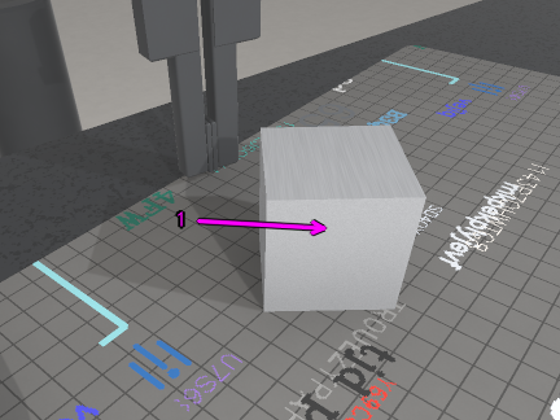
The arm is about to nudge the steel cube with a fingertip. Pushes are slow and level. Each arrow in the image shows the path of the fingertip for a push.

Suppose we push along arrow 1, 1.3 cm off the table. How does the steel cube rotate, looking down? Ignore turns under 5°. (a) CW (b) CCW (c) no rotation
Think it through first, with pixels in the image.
The push goes from [199, 221] to [323, 228].
In the image, it goes mostly right.
The center of mass is at [327, 218]. Projected to the push's height, it's at [324, 241].
The push's line passes above the center of mass.
Pushing right, above the center of mass, turns it clockwise.
Answer: a
